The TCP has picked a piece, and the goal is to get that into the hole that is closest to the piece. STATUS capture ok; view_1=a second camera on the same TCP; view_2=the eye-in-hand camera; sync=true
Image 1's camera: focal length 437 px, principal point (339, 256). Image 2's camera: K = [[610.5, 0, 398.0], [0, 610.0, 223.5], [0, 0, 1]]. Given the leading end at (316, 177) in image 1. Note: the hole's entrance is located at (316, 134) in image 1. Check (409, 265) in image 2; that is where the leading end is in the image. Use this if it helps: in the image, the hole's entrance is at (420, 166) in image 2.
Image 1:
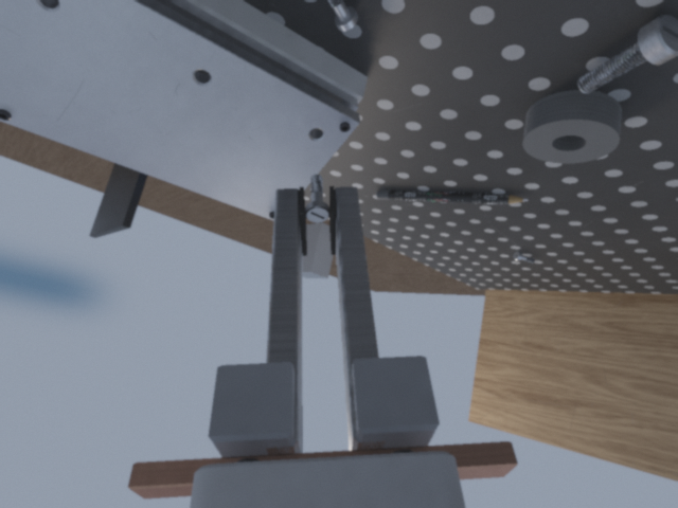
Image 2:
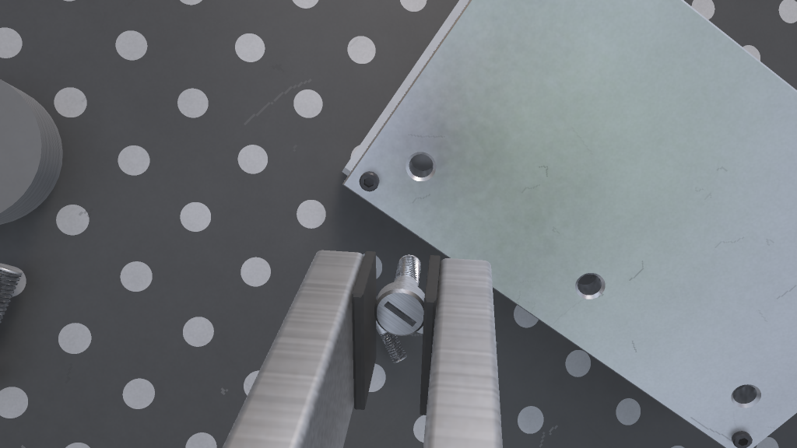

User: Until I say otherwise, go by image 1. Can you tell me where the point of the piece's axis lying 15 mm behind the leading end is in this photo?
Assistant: (317, 204)
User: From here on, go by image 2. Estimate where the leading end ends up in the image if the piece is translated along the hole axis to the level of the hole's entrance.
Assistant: (423, 203)
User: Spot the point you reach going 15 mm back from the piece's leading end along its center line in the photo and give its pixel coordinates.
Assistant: (403, 298)
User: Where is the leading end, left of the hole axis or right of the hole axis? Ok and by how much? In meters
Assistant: 0.003 m right
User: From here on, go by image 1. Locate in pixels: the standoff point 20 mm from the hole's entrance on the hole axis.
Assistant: (318, 162)
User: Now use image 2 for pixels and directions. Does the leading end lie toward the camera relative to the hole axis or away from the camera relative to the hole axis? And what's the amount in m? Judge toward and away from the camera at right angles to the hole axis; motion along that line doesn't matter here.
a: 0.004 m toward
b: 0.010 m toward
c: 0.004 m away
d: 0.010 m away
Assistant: d
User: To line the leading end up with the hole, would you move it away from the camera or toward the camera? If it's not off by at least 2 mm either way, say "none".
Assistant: Toward
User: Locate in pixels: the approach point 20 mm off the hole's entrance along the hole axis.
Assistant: (414, 189)
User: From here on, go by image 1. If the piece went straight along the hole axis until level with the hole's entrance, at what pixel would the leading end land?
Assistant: (314, 117)
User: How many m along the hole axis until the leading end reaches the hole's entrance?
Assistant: 0.040 m
